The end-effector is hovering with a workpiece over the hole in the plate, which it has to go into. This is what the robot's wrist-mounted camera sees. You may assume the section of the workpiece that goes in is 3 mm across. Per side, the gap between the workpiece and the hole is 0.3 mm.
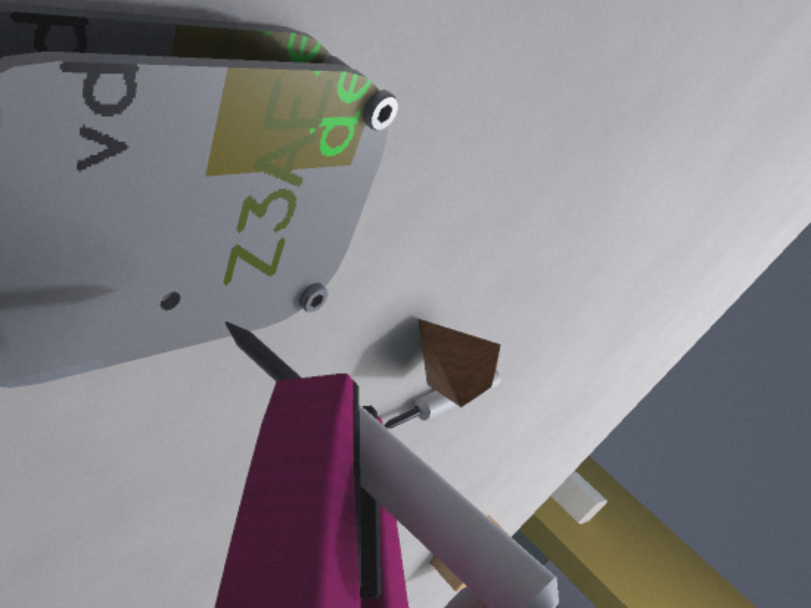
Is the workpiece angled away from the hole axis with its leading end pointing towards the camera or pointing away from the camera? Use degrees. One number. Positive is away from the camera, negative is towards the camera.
0
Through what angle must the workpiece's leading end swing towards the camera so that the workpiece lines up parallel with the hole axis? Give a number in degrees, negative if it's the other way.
0
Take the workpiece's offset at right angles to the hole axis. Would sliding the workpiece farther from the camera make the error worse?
No
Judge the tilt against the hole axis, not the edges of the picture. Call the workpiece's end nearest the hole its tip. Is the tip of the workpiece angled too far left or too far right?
Too far left
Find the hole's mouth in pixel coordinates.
(170, 301)
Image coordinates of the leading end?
(226, 322)
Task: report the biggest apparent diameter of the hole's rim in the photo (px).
23 px
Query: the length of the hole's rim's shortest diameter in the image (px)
15 px
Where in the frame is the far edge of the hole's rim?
(175, 306)
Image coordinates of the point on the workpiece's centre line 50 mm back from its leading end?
(476, 550)
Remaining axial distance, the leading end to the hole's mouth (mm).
11 mm
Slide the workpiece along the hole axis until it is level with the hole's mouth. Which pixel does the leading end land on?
(187, 280)
